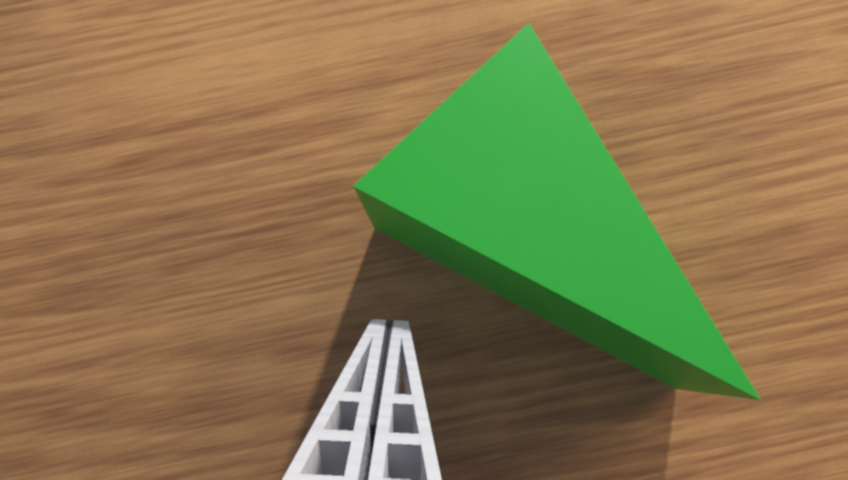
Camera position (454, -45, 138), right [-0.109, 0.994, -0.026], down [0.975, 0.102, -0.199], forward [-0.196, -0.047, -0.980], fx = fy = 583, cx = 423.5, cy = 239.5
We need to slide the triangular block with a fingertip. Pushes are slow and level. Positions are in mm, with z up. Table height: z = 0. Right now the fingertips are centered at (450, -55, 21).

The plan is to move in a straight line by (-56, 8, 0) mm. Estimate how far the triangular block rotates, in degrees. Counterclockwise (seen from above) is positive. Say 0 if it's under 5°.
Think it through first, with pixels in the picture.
The push goes from (390, 333) to (456, 77).
In the picture, it goes mostly up.
The center of mass is at (526, 217). Projected to the push's height, it's at (528, 213).
The push's line passes left of the center of mass.
Pushing up, left of the center of mass, turns it clockwise.
Answer: -50

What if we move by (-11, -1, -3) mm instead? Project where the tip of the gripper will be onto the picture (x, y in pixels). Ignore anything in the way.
(393, 278)

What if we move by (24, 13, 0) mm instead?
(442, 470)

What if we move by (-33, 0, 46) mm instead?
(394, 66)
